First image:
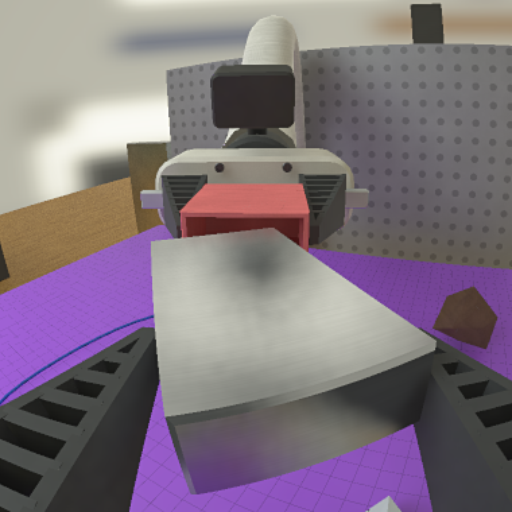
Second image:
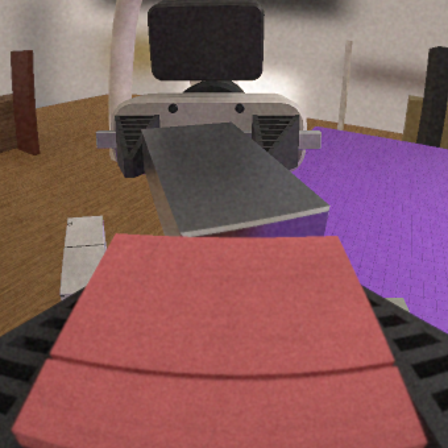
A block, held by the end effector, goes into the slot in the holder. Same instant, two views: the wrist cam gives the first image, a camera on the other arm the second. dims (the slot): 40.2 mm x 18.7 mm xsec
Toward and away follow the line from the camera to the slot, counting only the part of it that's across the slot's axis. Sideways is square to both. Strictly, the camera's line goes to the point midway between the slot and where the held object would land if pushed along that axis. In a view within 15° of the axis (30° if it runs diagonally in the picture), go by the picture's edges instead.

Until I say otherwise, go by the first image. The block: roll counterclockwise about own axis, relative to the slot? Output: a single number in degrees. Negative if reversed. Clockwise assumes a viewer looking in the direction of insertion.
1.3
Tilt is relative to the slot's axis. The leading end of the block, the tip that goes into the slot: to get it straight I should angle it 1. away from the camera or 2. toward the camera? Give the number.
2
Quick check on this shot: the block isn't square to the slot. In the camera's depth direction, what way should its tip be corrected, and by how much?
Toward the camera, 11.4°
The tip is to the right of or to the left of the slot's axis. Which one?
Left
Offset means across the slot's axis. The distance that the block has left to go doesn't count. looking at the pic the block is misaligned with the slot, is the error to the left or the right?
to the left
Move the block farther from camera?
No
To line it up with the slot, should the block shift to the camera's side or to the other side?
the camera's side
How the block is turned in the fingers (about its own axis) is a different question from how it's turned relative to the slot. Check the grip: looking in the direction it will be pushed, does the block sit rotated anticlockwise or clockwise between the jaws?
It sits rotated anticlockwise between the jaws.
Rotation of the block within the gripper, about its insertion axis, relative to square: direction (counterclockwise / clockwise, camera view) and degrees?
counterclockwise, 2.1°
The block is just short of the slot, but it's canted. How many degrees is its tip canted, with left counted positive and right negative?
+17.7°
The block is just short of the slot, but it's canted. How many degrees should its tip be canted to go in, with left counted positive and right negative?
-17.7°
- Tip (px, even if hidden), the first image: (215, 259)
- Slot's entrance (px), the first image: (244, 243)
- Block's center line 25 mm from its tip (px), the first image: (233, 291)
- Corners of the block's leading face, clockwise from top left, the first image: (154, 242), (269, 229), (271, 273), (160, 288)
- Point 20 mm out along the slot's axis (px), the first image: (237, 268)
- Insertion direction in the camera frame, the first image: [0.00, -0.22, 0.98]
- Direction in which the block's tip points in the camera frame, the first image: [-0.35, -0.14, 0.93]
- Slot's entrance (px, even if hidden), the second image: (226, 281)
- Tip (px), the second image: (260, 250)
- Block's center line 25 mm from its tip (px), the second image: (226, 201)
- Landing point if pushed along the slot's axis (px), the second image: (264, 283)
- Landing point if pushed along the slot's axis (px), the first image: (221, 244)
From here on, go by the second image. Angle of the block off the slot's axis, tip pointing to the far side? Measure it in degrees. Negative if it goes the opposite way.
5.5
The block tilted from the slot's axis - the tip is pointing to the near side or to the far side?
Far side
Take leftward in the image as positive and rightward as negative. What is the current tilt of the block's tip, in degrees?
-20.3°
